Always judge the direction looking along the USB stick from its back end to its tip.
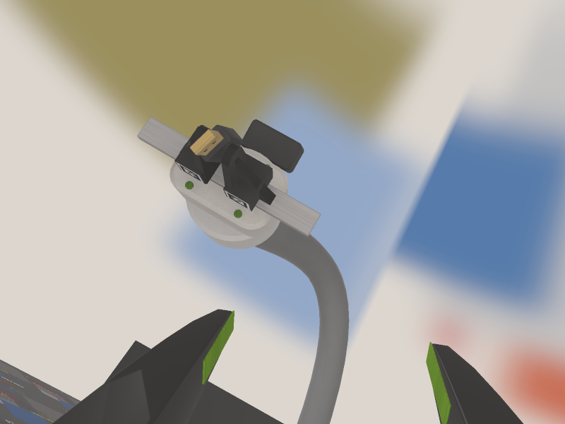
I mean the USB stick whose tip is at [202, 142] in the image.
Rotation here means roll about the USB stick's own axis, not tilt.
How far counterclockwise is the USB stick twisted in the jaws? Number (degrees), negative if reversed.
20
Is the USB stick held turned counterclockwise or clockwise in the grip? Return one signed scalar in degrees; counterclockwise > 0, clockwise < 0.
20
